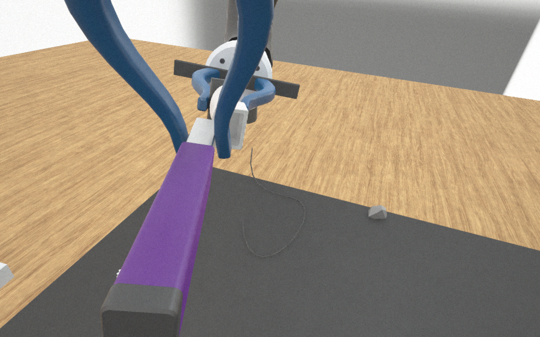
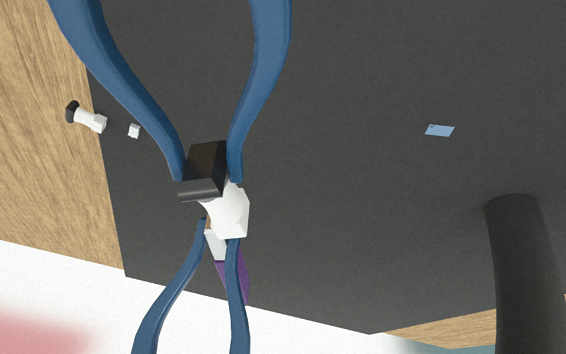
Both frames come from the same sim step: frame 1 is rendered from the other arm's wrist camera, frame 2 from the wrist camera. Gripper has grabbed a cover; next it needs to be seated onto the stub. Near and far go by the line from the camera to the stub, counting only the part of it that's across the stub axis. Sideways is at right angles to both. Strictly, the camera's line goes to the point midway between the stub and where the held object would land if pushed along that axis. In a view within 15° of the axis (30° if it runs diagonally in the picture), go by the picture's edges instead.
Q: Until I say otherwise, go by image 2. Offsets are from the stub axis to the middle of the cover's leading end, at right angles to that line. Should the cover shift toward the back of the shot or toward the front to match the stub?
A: Toward the back

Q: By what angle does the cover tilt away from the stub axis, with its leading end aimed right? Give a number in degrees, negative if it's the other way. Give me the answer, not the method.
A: 9

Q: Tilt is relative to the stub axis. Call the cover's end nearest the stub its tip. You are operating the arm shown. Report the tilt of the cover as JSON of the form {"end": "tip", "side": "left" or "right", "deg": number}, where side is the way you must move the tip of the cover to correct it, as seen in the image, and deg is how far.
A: {"end": "tip", "side": "left", "deg": 9}

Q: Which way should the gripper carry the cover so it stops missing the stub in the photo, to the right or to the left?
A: It should carry it to the left.

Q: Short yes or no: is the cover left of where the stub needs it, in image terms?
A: No
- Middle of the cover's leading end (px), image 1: (231,129)
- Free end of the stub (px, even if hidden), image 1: (206,134)
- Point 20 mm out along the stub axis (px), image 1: (210,122)
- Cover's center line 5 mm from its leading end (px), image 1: (230,126)
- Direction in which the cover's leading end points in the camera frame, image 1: [0.22, 0.50, -0.84]
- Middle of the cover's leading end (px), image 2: (234,219)
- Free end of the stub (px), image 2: (215,217)
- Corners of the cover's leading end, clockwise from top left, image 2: (224,204), (249,201), (246,237), (218,239)
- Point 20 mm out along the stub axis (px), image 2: (208,197)
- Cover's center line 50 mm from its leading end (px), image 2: (201,162)
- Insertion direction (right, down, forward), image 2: [0.04, 0.66, 0.75]
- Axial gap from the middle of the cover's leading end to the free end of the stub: 4 mm
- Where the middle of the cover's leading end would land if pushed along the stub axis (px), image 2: (235,223)
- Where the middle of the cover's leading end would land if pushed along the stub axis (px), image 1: (230,131)

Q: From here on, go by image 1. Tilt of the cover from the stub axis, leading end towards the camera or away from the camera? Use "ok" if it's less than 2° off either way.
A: ok
